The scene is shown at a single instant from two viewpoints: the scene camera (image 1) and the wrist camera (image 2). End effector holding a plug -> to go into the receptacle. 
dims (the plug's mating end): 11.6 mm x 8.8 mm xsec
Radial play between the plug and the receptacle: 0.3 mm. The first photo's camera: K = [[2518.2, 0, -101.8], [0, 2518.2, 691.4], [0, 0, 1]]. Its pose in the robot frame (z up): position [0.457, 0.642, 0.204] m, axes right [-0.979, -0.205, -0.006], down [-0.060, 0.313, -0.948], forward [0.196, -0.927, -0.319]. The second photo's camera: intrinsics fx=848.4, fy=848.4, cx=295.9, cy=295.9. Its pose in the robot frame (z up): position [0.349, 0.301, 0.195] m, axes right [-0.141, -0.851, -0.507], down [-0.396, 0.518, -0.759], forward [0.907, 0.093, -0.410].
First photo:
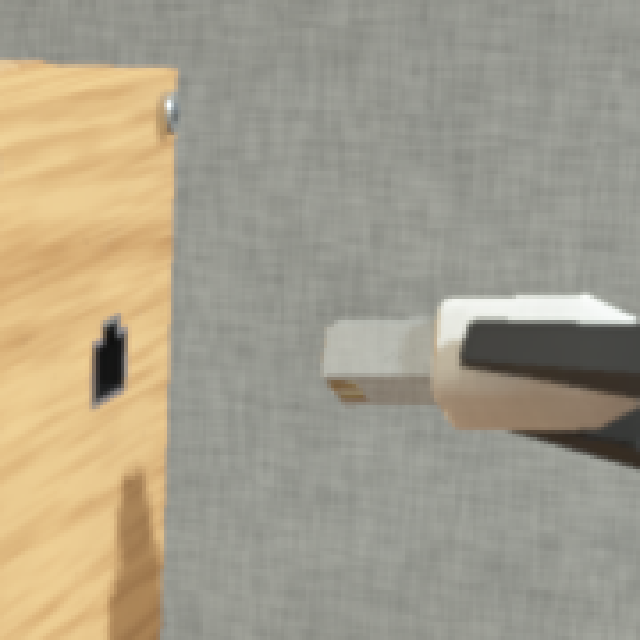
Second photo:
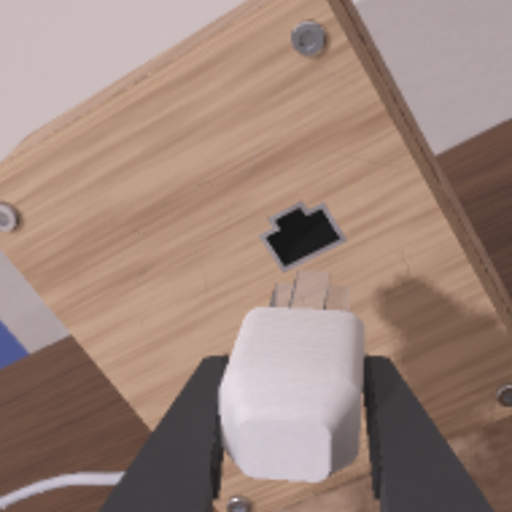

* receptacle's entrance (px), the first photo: (109, 367)
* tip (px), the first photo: (333, 367)
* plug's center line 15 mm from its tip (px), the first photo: (447, 365)
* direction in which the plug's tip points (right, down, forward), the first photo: [-0.90, -0.04, 0.43]
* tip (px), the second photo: (313, 302)
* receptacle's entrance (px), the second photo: (302, 238)
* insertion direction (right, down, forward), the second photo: [0.05, -0.50, 0.87]
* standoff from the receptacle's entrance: 29.6 mm
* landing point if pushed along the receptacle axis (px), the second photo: (317, 222)
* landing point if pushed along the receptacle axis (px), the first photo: (120, 350)
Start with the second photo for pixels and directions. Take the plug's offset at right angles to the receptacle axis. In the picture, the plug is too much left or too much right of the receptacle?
Too much right
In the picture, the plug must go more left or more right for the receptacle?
More left
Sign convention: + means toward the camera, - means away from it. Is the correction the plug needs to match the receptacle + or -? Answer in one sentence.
The correction is -.
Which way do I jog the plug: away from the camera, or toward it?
away
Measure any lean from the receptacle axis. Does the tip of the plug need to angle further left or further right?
Further left
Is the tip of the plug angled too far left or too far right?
Too far right
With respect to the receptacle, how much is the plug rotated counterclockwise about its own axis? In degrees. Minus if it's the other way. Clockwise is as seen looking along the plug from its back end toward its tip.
-31
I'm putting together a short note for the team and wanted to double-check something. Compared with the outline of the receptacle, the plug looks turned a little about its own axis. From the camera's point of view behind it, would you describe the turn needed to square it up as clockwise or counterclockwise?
Counterclockwise
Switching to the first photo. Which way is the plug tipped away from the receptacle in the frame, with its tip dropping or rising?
dropping
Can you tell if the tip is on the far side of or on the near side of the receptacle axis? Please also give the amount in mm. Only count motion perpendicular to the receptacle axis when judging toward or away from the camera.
far side, 3.7 mm
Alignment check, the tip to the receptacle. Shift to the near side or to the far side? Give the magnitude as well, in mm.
near side, 3.7 mm
